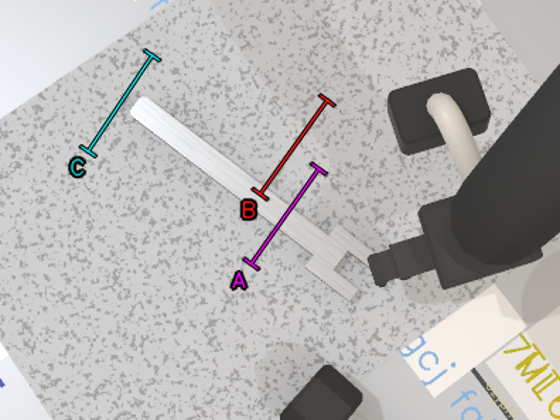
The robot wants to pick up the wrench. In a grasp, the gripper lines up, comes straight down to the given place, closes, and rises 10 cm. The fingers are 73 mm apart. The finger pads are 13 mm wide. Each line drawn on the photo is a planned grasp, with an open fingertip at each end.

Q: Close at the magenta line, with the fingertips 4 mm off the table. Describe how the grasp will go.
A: It's held firmly, and lifts cleanly.
